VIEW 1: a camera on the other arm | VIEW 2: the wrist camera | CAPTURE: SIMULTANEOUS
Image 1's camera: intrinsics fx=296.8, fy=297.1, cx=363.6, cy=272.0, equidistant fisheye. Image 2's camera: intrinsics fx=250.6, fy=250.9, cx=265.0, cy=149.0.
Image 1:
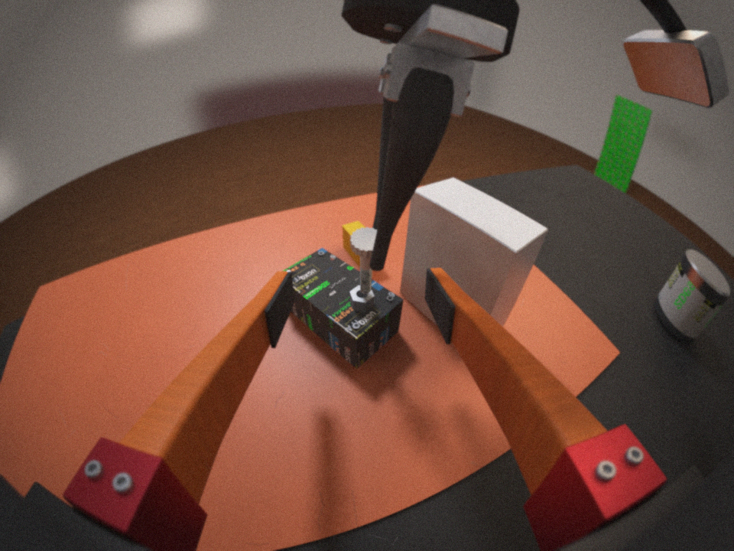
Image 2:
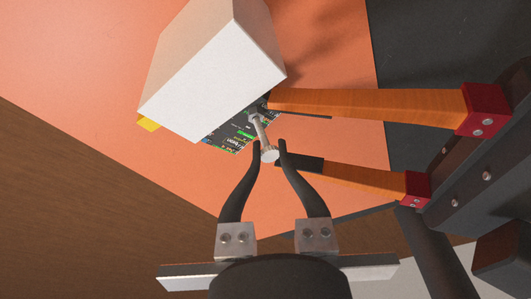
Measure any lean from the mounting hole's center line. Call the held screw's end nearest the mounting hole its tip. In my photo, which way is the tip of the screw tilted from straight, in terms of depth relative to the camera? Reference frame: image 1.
Away from the camera
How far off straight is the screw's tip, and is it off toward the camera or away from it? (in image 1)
10°, away from the camera
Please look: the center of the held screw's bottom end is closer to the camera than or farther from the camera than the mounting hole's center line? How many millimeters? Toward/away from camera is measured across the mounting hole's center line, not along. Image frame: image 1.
Farther, 0.2 mm
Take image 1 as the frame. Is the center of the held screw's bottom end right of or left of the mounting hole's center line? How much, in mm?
Right, 1.9 mm
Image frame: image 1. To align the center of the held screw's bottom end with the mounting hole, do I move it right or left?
Left
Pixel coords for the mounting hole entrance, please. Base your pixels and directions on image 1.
(361, 293)
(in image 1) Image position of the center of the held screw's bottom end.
(365, 289)
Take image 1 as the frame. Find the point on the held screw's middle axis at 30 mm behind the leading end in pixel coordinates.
(366, 251)
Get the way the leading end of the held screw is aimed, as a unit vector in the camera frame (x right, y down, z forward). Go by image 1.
[-0.01, 0.62, 0.79]
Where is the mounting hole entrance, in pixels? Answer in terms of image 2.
(256, 118)
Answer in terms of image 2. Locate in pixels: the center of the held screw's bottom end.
(256, 119)
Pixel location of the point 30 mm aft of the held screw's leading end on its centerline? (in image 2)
(267, 147)
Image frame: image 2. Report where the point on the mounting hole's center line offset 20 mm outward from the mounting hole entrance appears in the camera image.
(258, 137)
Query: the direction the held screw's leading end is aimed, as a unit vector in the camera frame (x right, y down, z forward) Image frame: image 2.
[-0.29, -0.74, 0.61]
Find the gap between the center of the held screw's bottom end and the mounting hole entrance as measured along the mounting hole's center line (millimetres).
3.2 mm
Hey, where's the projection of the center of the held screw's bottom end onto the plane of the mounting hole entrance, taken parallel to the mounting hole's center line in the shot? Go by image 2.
(255, 116)
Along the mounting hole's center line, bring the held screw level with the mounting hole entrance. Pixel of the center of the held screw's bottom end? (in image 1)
(365, 293)
